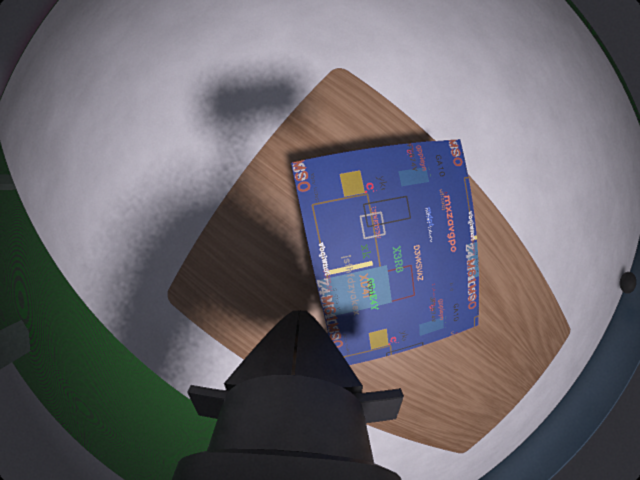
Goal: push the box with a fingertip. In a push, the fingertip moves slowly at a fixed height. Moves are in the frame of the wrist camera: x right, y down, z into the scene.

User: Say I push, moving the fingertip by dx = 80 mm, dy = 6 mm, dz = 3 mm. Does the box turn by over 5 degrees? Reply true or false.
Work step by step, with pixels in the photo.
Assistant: The push goes from (300, 318) to (408, 321).
In the photo, it goes mostly right.
The center of mass is at (394, 251).
The push's line passes below the center of mass.
Pushing right, below the center of mass, turns it counterclockwise.
Answer: true

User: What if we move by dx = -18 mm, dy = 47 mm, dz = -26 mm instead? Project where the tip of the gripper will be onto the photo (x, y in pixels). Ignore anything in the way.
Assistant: (272, 393)

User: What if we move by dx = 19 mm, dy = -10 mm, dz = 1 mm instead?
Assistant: (327, 305)

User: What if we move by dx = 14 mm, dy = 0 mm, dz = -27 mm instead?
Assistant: (320, 332)

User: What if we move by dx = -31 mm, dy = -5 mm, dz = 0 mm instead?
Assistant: (256, 311)
